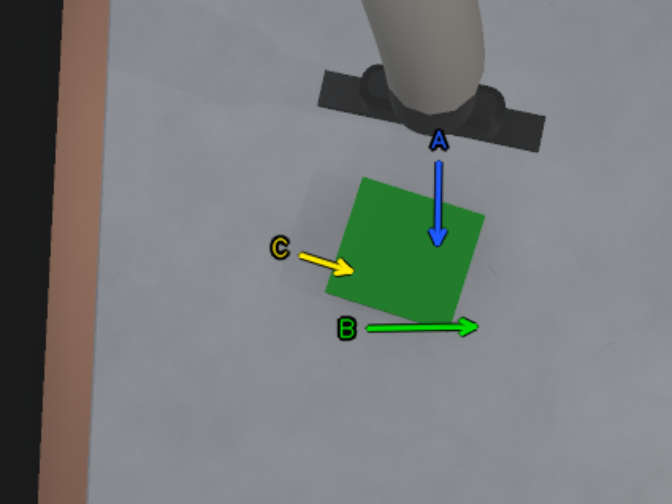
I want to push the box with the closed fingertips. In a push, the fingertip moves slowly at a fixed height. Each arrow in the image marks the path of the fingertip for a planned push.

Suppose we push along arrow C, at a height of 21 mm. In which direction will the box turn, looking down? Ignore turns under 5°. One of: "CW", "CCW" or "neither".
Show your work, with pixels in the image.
The push goes from [301, 255] to [350, 271].
In the image, it goes mostly right.
The center of mass is at [405, 255].
The push's line passes below the center of mass.
Pushing right, below the center of mass, turns it counterclockwise.
Answer: CCW
